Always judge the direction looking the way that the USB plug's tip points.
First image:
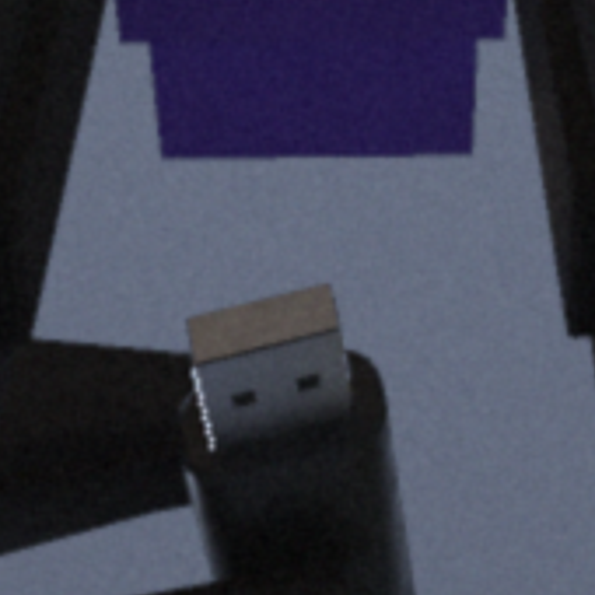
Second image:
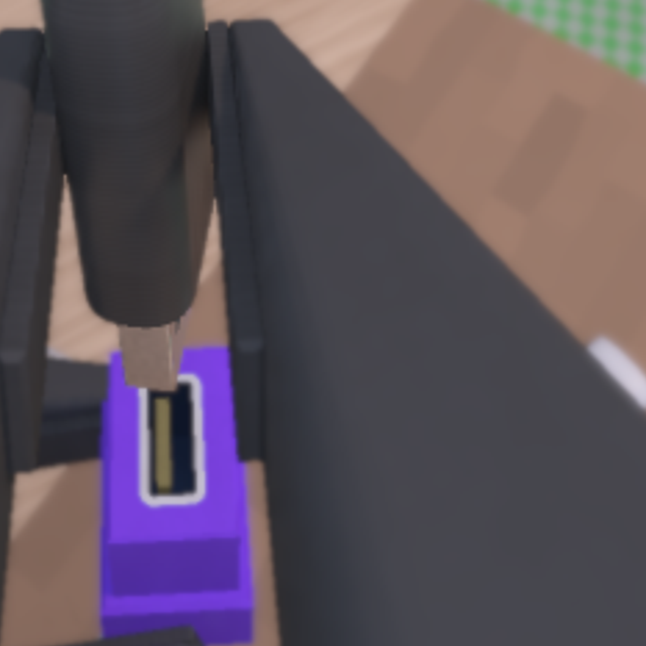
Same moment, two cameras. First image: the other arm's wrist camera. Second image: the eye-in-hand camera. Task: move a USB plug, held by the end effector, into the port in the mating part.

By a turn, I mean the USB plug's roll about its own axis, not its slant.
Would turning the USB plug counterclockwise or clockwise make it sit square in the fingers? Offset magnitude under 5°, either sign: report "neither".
Counterclockwise

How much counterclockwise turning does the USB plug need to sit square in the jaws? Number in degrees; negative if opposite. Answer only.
12
